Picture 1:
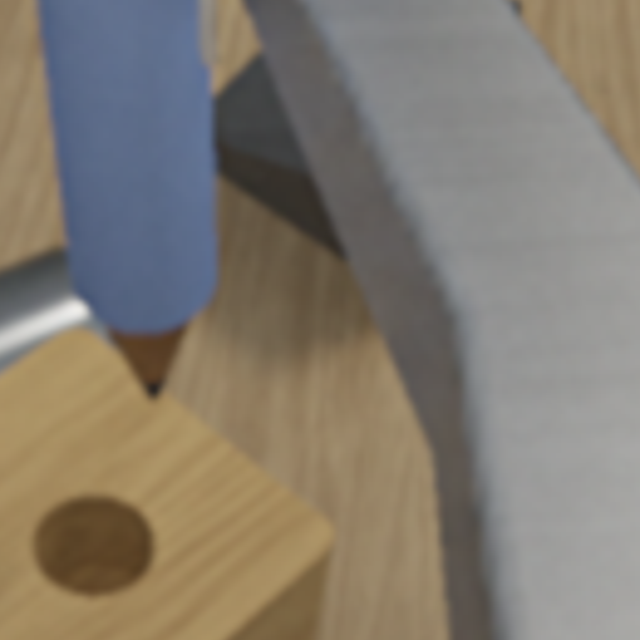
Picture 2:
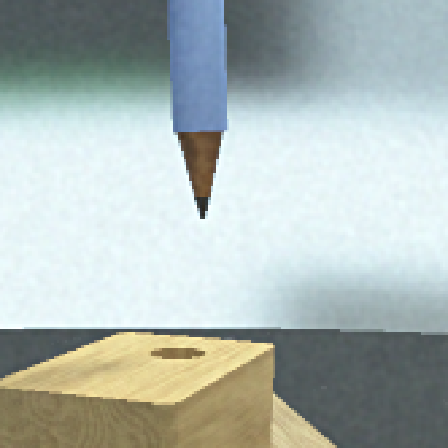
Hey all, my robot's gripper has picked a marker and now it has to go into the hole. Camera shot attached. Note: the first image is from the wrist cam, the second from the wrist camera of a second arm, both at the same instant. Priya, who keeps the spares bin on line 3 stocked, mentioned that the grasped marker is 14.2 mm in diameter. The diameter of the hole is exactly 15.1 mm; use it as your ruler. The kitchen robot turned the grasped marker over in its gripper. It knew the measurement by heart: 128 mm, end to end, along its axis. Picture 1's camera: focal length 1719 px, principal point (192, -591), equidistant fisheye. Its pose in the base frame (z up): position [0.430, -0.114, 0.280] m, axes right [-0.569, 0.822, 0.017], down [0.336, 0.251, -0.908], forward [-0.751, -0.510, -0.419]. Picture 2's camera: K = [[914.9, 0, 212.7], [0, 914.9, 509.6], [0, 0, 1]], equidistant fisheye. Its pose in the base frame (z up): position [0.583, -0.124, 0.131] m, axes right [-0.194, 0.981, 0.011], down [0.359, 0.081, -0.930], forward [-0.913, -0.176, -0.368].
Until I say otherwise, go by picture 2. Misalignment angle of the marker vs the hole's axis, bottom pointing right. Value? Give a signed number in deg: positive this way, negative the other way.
+2
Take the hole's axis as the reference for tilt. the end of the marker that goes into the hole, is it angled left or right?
right
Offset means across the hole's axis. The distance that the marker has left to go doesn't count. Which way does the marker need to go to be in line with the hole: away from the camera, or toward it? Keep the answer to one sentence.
It needs to go toward the camera.
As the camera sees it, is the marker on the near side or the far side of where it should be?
the far side
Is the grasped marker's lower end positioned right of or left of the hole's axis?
Right
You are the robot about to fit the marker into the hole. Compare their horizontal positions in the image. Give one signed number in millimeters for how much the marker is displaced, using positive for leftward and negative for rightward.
-6.4 mm
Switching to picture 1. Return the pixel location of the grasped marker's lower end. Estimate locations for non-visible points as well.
(153, 395)
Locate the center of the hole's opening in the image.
(93, 544)
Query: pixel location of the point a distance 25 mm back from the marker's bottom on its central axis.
(142, 262)
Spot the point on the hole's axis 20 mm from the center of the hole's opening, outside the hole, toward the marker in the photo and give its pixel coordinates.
(89, 468)
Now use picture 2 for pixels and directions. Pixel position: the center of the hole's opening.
(177, 353)
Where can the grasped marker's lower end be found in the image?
(202, 218)
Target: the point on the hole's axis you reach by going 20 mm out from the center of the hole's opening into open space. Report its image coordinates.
(177, 278)
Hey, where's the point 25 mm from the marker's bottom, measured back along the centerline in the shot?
(199, 123)
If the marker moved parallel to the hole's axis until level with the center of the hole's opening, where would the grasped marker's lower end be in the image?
(201, 350)
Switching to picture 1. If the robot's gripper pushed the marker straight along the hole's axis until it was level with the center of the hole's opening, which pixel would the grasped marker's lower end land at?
(153, 542)
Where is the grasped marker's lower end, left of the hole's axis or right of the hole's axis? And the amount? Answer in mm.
7.2 mm right
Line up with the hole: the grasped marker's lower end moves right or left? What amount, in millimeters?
7.2 mm left
